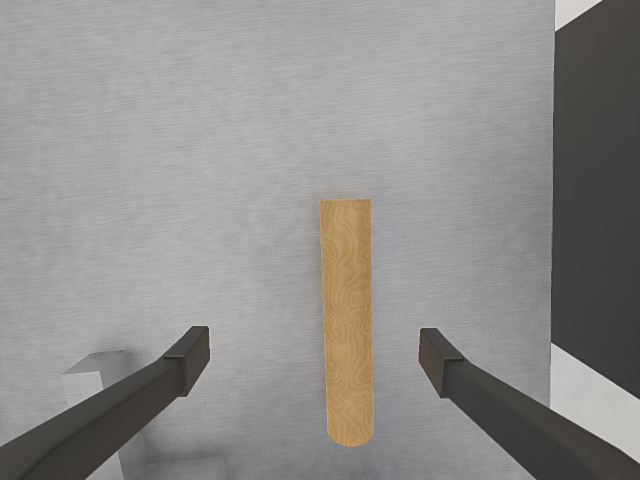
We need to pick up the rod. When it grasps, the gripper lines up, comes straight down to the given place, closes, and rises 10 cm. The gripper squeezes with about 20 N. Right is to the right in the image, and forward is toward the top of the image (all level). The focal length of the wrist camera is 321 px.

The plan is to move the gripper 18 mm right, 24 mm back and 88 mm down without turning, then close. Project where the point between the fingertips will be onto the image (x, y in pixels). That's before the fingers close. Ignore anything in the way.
(341, 316)

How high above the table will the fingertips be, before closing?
13 mm

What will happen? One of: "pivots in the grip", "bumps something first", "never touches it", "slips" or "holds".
holds

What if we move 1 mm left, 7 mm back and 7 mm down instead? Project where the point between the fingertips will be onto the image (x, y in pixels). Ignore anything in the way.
(312, 350)
